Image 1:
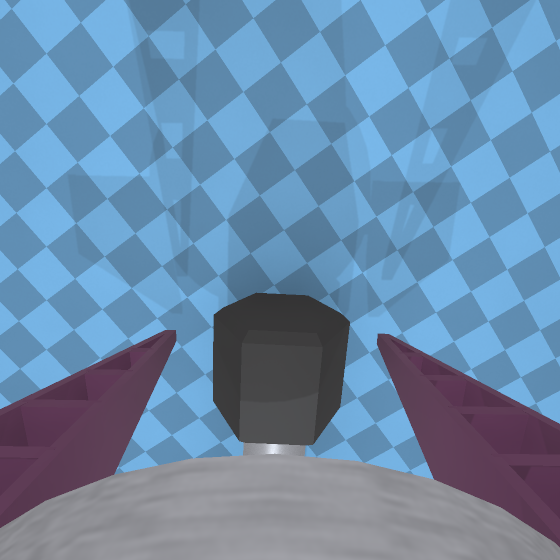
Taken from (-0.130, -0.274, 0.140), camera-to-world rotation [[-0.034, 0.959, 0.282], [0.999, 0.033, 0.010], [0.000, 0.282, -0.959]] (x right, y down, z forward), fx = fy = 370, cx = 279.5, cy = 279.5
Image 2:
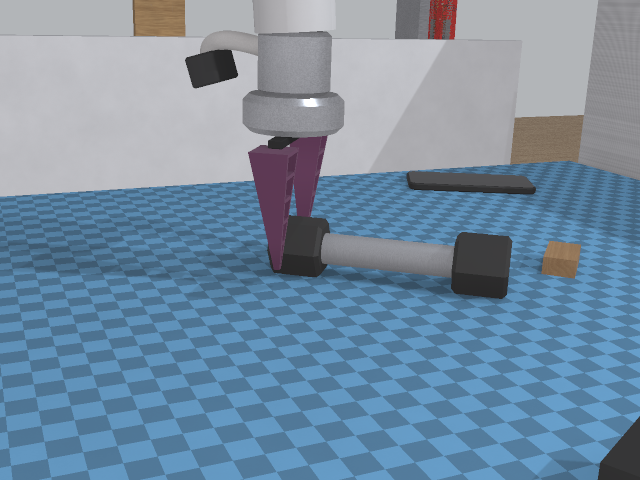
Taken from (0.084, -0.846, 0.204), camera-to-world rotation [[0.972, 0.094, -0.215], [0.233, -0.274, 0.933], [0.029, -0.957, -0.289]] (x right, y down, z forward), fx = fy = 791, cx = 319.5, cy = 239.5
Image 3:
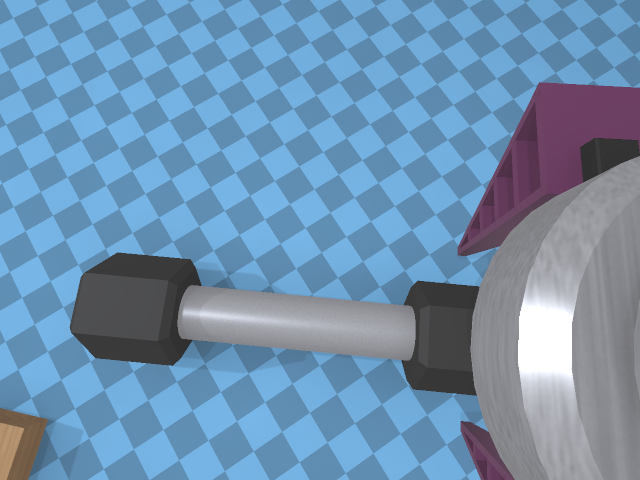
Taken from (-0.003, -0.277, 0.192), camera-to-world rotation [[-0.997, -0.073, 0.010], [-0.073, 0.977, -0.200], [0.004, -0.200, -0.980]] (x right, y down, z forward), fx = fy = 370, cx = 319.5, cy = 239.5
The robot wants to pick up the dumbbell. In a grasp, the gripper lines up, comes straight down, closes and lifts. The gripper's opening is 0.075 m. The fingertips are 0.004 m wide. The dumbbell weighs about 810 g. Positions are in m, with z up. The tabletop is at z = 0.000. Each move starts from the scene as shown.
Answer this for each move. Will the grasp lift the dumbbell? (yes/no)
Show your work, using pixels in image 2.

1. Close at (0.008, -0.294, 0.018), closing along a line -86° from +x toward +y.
Open fingertips: (380, 284) and (390, 252)
Their height above the table: 0.018 m
Way in: clear.
The fingers overlap it by 0.015 m from their tips.
Width at the pads: 0.023 m
Once gripped, the pads press on it head-on.
Weight: about 810 g
Center of mass: (388, 255), 0.000 m horizontally from the middle of where it's gripped
The pads can hold that.
Answer: yes

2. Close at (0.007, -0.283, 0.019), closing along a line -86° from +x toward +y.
Open fingertips: (383, 276) and (392, 246)
Their height above the table: 0.019 m
Way in: clear.
The fingers overlap it by 0.013 m from their tips.
Width at the pads: 0.024 m
Once gripped, the pads press on it about 5° from head-on.
Weight: about 810 g
Center of mass: (388, 255), 0.001 m horizontally from the middle of where it's gripped
The pads can hold that.
Answer: yes
